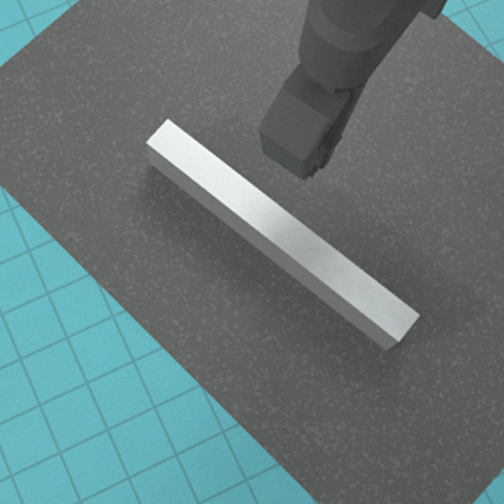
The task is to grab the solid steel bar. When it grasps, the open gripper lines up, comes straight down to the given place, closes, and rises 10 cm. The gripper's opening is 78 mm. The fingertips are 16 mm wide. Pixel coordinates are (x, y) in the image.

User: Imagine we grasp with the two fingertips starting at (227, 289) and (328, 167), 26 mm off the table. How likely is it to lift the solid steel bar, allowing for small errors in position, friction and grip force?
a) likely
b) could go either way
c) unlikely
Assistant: b
